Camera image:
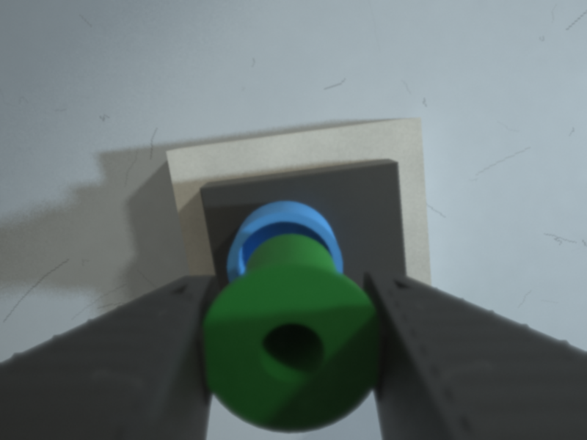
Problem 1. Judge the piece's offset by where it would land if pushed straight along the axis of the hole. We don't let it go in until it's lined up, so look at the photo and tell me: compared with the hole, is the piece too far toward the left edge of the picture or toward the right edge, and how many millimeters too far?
Toward the right edge, 1.3 mm
